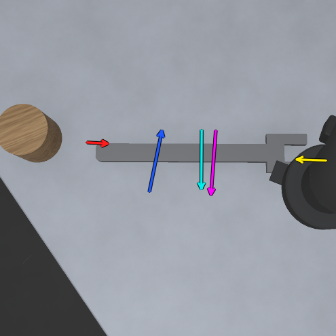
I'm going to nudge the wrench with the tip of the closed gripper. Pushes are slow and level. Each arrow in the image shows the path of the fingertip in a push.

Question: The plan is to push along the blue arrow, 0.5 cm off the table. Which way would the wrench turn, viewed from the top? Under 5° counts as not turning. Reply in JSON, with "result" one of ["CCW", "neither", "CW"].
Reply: {"result": "CW"}
